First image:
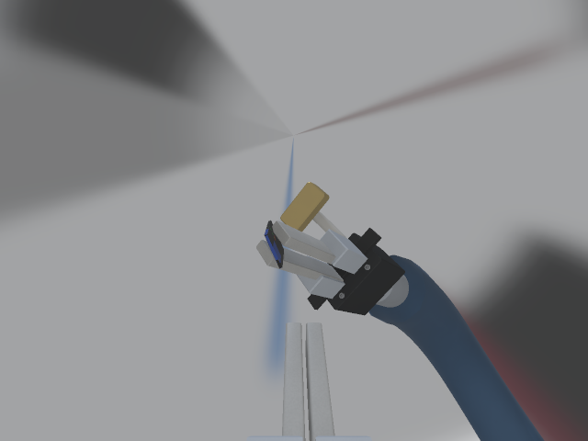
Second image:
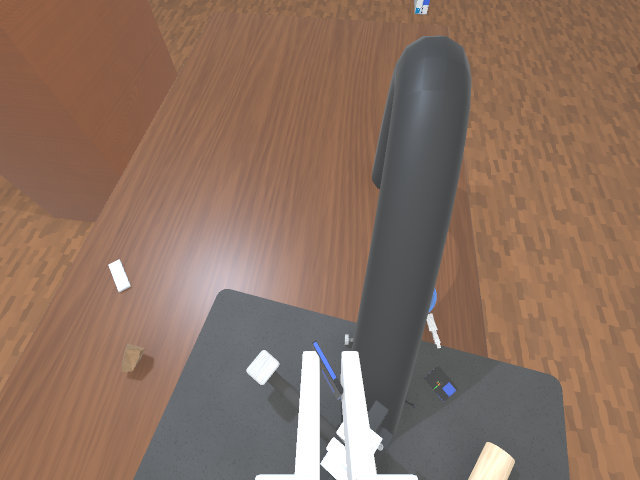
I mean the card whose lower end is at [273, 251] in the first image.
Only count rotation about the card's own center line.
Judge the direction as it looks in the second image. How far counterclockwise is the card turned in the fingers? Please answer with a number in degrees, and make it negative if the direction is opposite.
30.2

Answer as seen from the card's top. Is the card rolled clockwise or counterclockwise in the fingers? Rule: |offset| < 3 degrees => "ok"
counterclockwise

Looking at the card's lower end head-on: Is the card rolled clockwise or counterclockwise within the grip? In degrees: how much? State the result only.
clockwise, 30.2 degrees

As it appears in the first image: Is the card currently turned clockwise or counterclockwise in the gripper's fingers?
clockwise
